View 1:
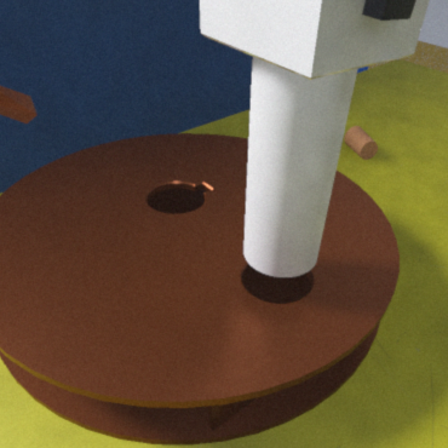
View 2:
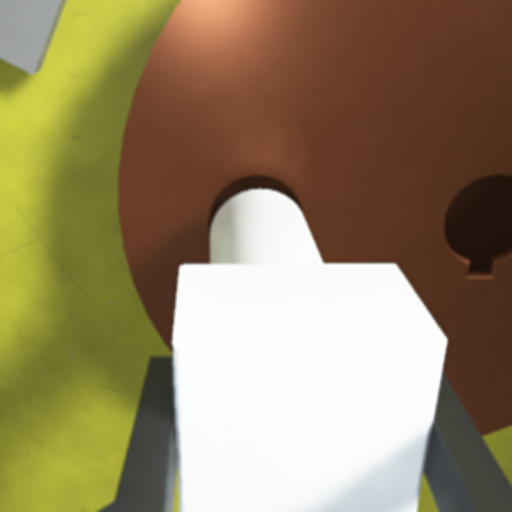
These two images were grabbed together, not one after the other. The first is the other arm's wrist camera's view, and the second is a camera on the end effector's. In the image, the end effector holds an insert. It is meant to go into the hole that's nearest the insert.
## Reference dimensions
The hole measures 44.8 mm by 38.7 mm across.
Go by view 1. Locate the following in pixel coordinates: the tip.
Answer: [280, 252]

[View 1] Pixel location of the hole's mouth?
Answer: [277, 277]

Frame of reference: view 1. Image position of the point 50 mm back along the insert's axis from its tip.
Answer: [292, 162]

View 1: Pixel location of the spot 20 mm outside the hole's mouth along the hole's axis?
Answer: [281, 248]

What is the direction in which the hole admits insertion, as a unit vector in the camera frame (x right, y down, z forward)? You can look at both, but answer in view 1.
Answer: [-0.08, 0.71, 0.70]

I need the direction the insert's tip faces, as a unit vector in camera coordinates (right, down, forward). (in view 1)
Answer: [-0.07, 0.71, 0.70]

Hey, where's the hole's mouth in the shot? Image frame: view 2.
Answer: [255, 222]

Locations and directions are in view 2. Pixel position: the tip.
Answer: [258, 236]

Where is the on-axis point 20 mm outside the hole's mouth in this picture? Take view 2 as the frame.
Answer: [258, 238]

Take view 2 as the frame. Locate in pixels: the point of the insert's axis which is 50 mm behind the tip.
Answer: [269, 288]

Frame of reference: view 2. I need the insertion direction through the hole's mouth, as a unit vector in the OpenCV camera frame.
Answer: [-0.01, -0.45, 0.89]

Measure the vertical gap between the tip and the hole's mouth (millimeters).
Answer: 17.3 mm

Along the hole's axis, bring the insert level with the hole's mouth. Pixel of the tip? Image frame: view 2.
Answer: [255, 222]

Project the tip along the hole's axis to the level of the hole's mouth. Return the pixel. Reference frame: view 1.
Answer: [277, 277]

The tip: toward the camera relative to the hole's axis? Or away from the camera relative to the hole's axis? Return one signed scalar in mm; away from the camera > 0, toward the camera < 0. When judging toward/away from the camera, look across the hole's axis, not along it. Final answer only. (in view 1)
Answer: 0.1

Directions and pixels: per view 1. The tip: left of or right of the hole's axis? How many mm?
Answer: 0.0 mm

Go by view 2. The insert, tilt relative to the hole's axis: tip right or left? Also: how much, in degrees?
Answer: 0 degrees
